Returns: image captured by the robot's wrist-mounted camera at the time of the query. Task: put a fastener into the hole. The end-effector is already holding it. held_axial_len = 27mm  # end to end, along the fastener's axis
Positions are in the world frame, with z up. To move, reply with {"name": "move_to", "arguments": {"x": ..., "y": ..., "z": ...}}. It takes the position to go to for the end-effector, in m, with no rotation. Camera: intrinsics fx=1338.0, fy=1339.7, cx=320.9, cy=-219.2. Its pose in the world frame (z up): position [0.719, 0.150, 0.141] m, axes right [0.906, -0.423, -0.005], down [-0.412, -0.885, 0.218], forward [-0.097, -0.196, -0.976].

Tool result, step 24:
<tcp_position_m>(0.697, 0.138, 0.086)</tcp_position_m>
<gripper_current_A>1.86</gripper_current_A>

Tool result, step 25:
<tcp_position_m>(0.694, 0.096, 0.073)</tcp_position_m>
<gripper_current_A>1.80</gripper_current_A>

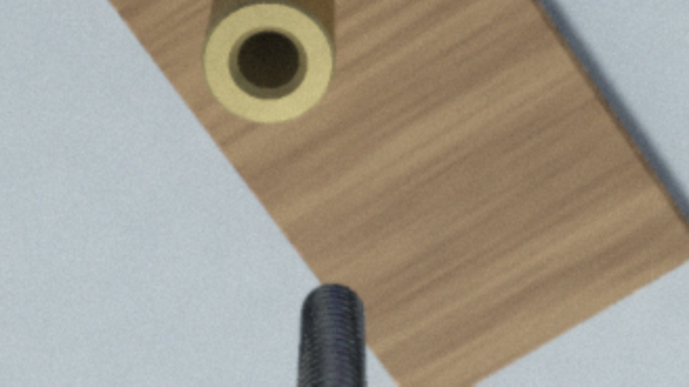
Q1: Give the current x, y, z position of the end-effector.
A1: (0.694, 0.096, 0.073)
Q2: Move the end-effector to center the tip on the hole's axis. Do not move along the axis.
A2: {"name": "move_to", "arguments": {"x": 0.691, "y": 0.104, "z": 0.073}}
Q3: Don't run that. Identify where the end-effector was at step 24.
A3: (0.697, 0.138, 0.086)
